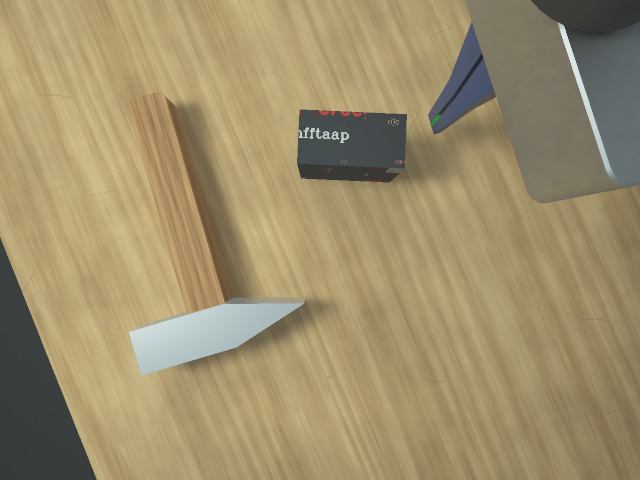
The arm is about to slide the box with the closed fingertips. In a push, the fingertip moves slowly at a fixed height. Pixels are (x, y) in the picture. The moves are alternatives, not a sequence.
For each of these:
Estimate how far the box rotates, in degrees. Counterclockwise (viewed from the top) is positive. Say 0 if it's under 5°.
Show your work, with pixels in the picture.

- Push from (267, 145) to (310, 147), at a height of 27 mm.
Center of mass: (348, 149)
The line of the push goes through the center of mass.
That leaves almost no lever to turn it.
Answer: 0

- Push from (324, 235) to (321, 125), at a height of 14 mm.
Center of mass: (348, 149)
Looking along the push, its line passes 19 mm left of the center of mass.
Pushing on the left turns it clockwise.
Answer: -54

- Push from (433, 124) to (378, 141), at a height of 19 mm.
Center of mass: (348, 149)
Looking along the push, its line passes 1 mm right of the center of mass.
That leaves almost no lever to turn it.
Answer: 0
